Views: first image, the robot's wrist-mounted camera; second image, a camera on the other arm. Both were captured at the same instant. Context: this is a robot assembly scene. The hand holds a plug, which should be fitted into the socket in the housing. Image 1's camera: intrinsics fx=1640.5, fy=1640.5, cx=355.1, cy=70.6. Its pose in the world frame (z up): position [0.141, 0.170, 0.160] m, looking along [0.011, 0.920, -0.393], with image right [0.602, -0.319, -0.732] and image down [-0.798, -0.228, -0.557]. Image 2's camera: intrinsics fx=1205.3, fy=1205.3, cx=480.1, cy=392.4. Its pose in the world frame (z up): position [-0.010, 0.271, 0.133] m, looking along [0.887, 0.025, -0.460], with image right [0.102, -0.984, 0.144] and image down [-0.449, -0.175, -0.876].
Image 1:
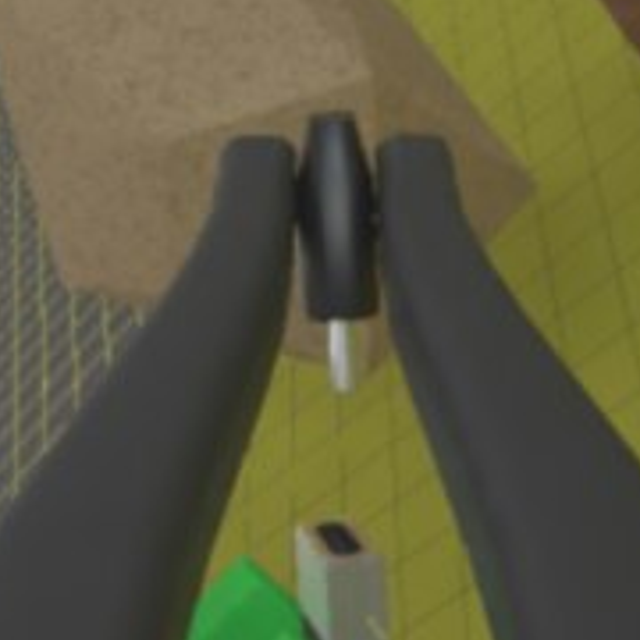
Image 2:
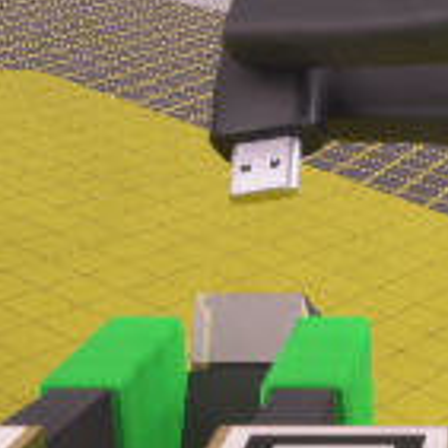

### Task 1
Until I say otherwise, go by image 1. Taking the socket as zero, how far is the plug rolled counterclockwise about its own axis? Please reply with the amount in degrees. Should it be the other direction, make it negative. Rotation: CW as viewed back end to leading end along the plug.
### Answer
-15
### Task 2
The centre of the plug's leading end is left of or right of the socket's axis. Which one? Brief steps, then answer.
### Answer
Leading end at (347, 380), socket at (338, 539)
Gap along the axis ≈ 14.6 mm
Pushed straight in, it lands at (357, 534)
Its miss has a component of 18.7 px right
Scale that way ≈ 10.82 px/mm
Offset = 18.7 / 10.82 = 1.7 mm
So: Right
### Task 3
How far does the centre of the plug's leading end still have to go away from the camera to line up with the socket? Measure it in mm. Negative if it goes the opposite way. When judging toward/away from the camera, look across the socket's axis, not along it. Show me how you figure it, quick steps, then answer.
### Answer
Image 1: leading end at (347, 380), socket at (338, 539)
Image 2: leading end at (262, 197), socket at (254, 304)
Let g be the gap along the axis, d the offset away from image 1's camera, and s the offset to the right in image 1
s ≈ 1.7 mm
In image 1 it looks 13.9 mm out along the axis: 0.94 g + 0.35 d = 13.9
In image 2 it looks 0.0 mm across the axis (right is positive): -0.9 d + 0.44 s = 0.0
Solving: g = 14.5 mm, d = 0.8 mm
So: -0.8
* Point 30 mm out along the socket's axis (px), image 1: (318, 218)
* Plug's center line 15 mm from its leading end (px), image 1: (337, 219)
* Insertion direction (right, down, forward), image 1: [0.06, 0.99, 0.08]
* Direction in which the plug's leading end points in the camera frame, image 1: [0.06, 0.99, 0.08]
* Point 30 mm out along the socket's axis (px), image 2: (272, 75)
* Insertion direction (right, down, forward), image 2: [0.00, 0.92, -0.38]
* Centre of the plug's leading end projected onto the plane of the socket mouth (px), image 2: (253, 312)
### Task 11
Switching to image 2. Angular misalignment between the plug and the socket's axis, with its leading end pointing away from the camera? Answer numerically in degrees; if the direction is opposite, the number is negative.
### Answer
0
